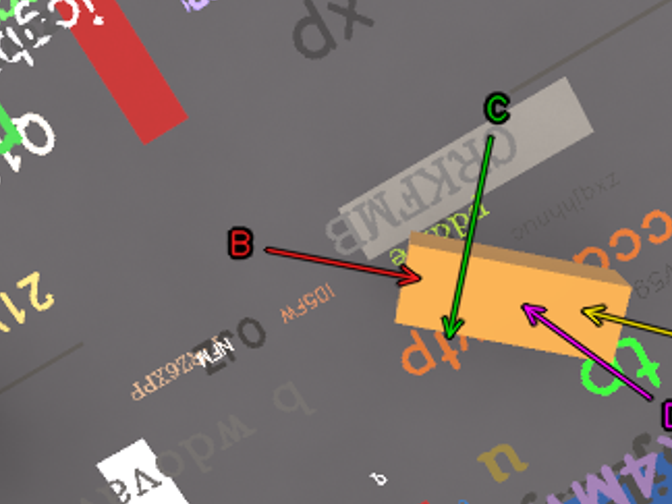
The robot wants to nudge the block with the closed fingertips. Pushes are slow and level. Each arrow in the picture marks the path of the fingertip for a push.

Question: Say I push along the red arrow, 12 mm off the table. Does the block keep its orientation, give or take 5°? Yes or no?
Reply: Yes
